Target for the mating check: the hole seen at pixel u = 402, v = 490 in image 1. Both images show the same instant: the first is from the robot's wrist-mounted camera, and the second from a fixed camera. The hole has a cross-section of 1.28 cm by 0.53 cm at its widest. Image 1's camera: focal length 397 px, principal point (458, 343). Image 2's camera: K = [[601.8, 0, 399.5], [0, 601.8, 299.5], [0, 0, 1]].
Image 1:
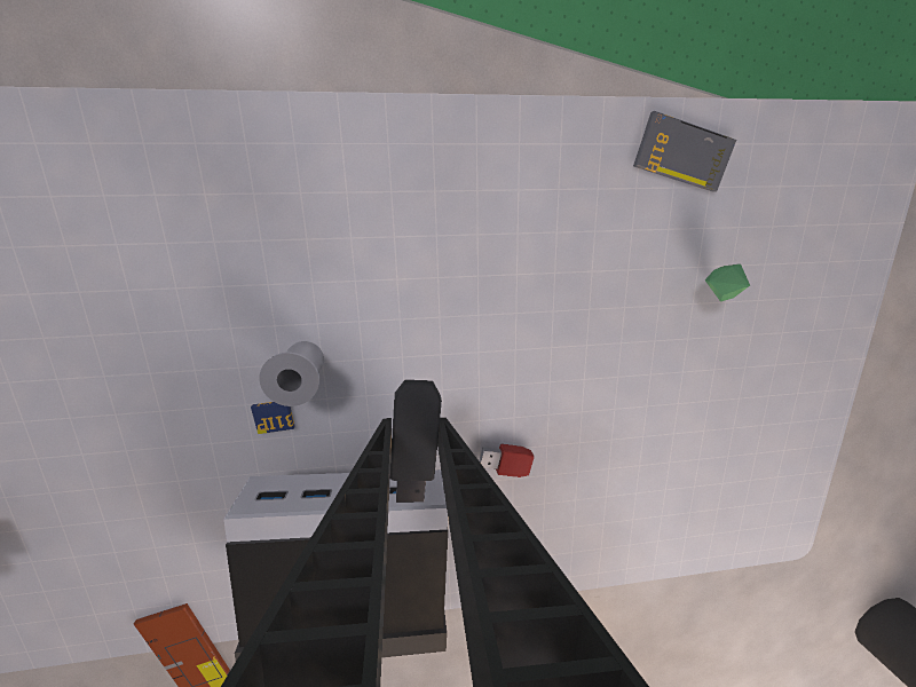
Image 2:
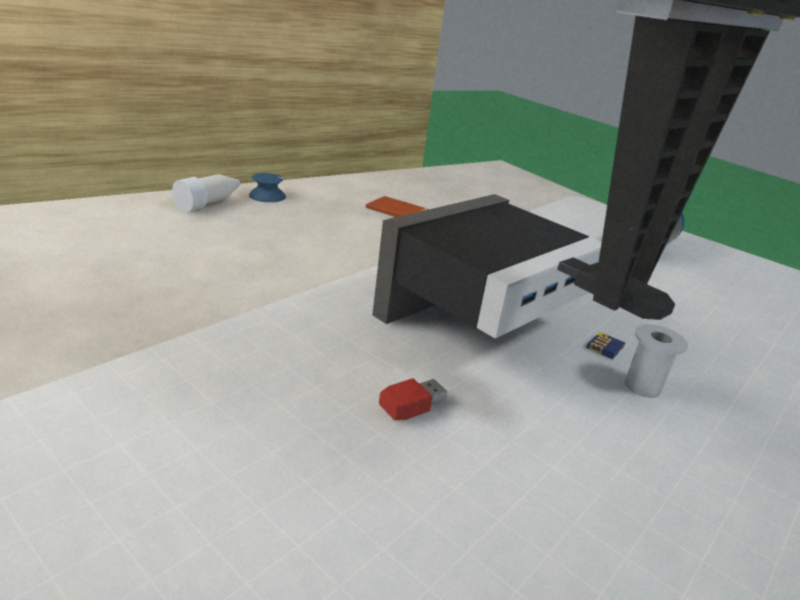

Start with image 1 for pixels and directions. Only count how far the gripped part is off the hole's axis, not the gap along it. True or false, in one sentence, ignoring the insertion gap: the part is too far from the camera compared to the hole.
False, it is not too far from the camera.
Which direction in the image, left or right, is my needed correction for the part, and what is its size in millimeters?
Left, 3.6 mm
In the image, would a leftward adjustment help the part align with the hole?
Yes
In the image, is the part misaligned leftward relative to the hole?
No
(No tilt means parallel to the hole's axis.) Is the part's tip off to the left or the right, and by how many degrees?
The left, 3°
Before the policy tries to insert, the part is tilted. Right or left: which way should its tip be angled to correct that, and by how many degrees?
Right, 3 degrees
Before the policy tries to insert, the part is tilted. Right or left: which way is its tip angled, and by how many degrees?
Left, 3 degrees
